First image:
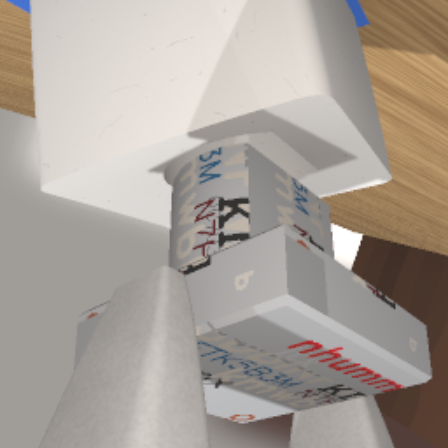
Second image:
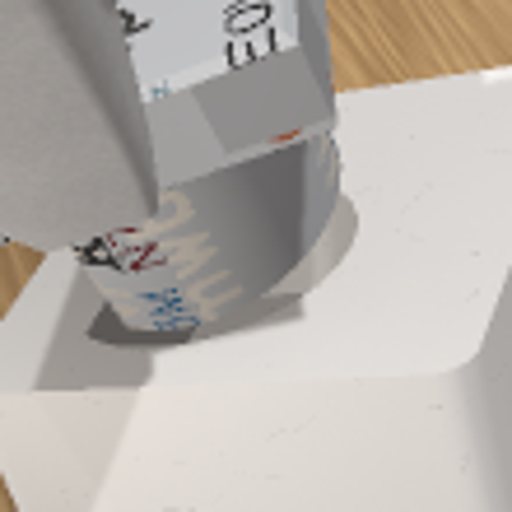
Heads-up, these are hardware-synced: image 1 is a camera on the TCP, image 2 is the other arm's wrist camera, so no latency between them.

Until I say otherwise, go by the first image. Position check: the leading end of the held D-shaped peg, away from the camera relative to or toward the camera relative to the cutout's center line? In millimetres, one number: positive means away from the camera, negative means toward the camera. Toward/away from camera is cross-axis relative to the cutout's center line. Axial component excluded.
1.2
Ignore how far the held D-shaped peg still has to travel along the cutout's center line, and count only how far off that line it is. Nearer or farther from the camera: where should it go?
nearer
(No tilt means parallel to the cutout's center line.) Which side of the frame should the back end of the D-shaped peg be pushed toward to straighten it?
Right
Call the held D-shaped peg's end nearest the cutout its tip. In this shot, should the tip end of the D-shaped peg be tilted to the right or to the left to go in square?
It should be tilted to the left.
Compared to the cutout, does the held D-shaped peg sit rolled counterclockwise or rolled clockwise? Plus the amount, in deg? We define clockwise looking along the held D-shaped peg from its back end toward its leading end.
counterclockwise, 15°
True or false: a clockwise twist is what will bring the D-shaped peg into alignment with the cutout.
True
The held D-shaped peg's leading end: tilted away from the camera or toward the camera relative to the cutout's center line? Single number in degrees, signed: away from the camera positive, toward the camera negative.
19
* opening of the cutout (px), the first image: (249, 165)
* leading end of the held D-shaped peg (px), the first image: (254, 194)
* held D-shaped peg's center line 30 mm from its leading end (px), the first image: (257, 329)
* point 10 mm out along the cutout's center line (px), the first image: (257, 211)
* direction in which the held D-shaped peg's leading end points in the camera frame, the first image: [0.00, -0.94, 0.34]
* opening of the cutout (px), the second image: (206, 258)
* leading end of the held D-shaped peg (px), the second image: (199, 210)
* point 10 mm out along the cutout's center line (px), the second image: (183, 185)
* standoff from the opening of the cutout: 5.8 mm
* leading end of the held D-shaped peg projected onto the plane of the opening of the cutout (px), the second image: (213, 253)
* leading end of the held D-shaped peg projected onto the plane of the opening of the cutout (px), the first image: (249, 167)
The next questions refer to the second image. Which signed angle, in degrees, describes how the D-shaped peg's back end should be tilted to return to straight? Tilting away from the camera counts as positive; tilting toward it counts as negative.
+17°
